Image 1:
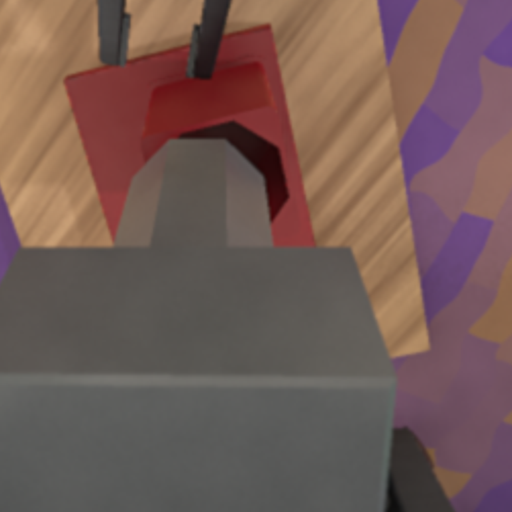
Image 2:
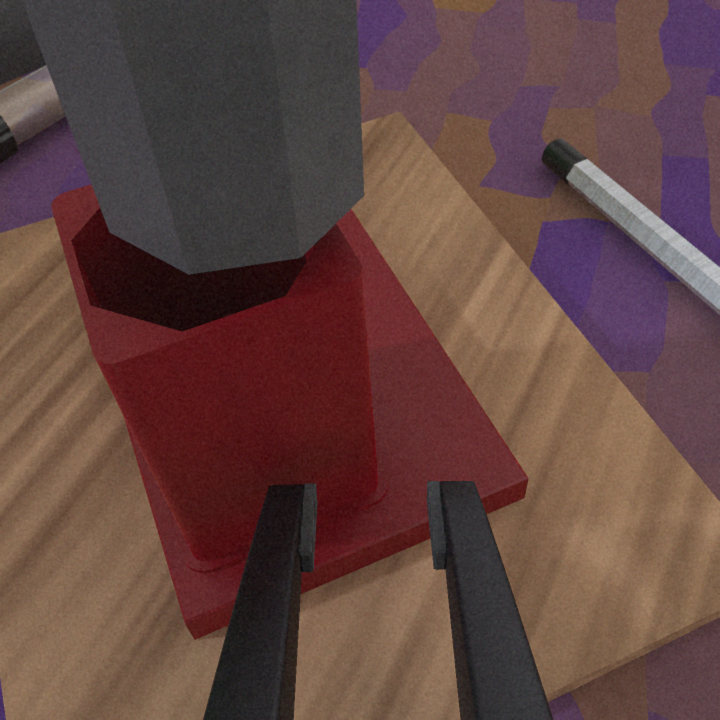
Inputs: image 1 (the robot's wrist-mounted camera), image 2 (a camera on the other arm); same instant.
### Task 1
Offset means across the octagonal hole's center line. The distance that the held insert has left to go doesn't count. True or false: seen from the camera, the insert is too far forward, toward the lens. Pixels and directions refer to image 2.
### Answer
False
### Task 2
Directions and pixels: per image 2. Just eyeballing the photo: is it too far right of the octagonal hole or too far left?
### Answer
It's too far right.
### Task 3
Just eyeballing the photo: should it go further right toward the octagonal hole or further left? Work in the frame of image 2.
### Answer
It should go further left.
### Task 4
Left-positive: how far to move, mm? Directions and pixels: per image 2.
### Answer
7 mm
